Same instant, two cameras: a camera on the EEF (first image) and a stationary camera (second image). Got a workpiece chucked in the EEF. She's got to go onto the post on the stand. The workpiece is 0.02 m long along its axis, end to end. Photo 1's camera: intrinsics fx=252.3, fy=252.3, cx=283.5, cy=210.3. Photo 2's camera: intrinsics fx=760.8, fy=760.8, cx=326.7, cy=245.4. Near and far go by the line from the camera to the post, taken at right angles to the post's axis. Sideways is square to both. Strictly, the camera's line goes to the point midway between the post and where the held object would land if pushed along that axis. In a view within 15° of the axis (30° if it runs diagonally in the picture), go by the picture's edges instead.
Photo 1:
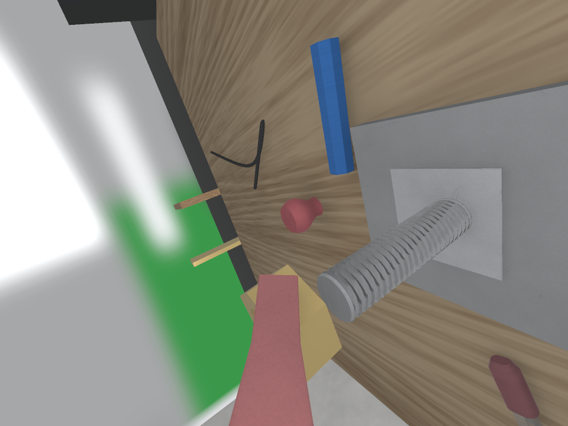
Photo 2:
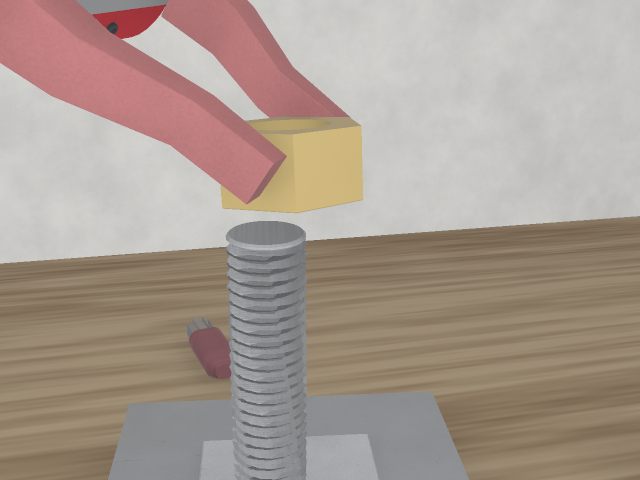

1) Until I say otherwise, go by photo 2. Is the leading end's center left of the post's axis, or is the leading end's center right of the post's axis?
right
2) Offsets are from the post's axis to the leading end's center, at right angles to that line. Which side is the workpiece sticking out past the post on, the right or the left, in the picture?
right
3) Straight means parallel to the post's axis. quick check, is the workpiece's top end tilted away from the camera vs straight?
yes
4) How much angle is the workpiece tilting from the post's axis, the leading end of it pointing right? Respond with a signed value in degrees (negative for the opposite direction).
2
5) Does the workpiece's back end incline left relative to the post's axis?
yes
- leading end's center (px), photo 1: (304, 304)
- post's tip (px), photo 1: (332, 298)
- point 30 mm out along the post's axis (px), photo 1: (275, 339)
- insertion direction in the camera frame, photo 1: [0.83, -0.38, 0.41]
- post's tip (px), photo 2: (266, 232)
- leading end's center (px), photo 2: (290, 196)
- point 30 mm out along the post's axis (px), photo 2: (264, 129)
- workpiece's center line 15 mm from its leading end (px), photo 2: (287, 143)
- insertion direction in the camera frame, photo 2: [-0.01, 0.94, 0.34]
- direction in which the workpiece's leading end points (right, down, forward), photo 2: [0.04, 0.96, 0.27]
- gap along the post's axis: 10.5 mm
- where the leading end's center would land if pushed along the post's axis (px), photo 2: (290, 231)
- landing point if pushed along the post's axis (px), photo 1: (322, 292)
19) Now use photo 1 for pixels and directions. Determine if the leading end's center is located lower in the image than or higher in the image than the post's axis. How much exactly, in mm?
4.4 mm higher
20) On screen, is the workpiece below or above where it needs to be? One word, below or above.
above
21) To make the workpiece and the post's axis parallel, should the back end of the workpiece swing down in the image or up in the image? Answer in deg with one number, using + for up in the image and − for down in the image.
5
